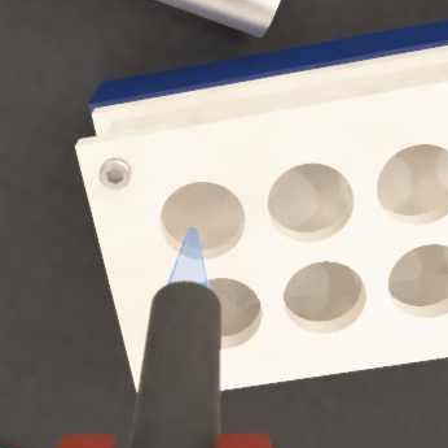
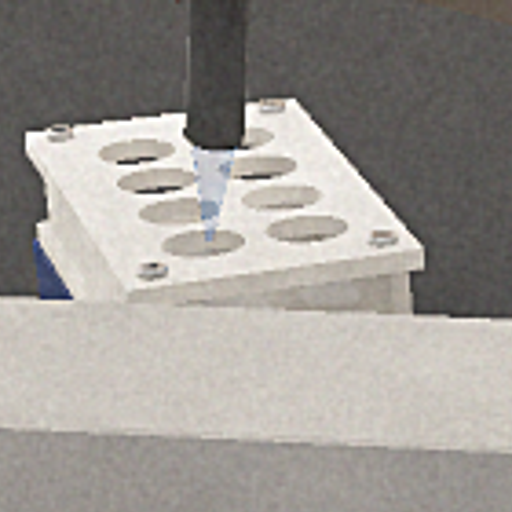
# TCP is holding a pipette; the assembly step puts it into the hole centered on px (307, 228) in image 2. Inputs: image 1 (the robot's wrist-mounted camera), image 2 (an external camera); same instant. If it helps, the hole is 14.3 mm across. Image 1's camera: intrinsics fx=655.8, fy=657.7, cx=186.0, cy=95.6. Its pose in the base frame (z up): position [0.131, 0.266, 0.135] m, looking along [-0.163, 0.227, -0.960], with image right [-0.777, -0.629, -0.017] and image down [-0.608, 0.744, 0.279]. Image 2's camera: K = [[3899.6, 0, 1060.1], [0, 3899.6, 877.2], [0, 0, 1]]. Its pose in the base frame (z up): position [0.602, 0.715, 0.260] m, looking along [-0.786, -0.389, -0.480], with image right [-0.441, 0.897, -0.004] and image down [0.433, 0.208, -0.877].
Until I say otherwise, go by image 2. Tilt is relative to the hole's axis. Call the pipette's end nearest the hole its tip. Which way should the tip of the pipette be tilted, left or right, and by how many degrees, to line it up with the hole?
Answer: Right, 8 degrees
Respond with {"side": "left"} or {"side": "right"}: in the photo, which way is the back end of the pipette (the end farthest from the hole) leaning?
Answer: {"side": "right"}
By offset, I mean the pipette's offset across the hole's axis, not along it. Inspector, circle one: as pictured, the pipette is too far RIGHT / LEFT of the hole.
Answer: Left
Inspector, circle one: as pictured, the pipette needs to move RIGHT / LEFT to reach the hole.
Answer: Right
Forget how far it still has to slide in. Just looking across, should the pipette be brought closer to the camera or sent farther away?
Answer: farther away
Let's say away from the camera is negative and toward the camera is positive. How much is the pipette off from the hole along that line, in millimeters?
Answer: +5.2 mm
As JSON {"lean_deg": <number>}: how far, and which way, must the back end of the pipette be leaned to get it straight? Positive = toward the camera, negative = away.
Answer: {"lean_deg": -2}
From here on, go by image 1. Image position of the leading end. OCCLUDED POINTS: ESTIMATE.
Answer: (192, 230)
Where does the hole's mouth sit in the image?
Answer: (221, 314)
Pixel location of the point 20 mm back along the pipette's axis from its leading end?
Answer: (185, 318)
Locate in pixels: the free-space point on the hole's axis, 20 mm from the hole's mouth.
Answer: (226, 397)
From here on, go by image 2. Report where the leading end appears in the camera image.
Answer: (209, 239)
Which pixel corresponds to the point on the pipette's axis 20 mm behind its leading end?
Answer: (214, 126)
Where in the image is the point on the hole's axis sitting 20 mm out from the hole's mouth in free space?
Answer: (295, 115)
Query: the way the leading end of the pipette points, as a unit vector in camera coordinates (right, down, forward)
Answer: [-0.15, 0.86, 0.48]
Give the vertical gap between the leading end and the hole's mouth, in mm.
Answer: 1.2 mm
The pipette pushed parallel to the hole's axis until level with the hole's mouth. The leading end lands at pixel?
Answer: (210, 246)
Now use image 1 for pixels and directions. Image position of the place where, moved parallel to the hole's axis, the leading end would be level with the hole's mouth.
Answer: (192, 227)
